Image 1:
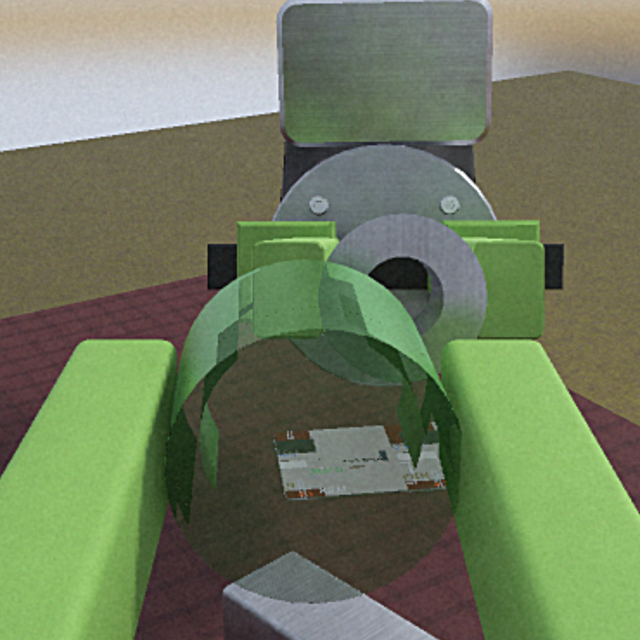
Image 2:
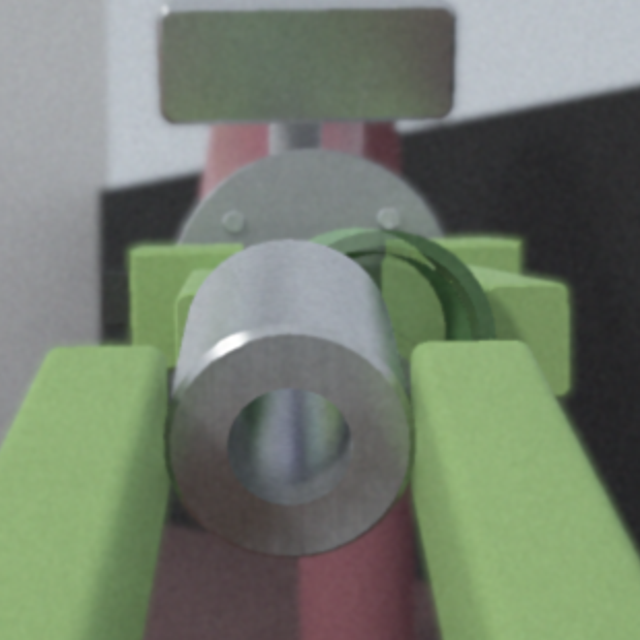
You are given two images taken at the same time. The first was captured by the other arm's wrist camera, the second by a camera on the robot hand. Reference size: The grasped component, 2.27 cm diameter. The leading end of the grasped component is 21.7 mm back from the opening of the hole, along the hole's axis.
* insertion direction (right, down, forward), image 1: [0.05, 0.28, -0.96]
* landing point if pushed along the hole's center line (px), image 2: [271, 324]
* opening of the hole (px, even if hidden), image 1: [303, 379]
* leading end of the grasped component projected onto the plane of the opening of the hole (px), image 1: [426, 353]

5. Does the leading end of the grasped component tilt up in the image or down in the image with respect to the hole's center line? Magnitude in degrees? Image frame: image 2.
up, 14.0°

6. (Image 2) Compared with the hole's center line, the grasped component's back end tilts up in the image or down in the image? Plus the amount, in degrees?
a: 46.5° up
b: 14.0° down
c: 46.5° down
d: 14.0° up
b
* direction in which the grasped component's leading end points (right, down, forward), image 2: [-0.02, -0.27, 0.96]
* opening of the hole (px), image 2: [384, 344]

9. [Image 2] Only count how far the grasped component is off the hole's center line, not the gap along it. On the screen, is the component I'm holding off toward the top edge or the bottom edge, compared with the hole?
top

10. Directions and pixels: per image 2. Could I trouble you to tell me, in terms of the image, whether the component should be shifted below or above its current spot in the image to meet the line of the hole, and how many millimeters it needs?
Below, 3 mm
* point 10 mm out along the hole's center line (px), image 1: [299, 350]
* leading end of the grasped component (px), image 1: [402, 298]
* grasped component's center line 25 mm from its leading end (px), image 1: [396, 289]
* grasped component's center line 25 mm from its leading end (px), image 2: [289, 428]
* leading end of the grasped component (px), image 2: [288, 339]

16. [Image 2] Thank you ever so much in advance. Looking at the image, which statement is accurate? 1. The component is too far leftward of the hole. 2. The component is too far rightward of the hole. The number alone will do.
1

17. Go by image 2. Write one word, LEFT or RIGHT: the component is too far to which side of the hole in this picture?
LEFT
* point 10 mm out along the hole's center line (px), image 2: [399, 351]

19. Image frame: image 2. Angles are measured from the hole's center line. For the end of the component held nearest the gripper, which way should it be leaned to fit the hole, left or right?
right

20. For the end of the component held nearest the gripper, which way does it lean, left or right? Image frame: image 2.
left

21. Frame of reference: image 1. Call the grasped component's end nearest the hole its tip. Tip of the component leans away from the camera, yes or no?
No

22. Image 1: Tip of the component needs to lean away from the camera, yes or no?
Yes
